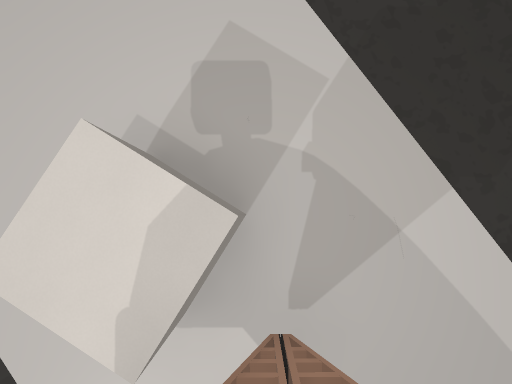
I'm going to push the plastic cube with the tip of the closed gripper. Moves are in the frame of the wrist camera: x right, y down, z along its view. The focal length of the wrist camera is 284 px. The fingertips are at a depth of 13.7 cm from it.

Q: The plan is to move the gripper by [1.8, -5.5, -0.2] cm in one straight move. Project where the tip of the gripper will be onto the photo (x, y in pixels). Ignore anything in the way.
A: [318, 228]

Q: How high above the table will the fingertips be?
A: 2.0 cm

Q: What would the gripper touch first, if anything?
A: Nothing

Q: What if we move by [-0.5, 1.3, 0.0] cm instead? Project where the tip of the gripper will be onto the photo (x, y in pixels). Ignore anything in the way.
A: [270, 370]

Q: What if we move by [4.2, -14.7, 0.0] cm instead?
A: [366, 38]
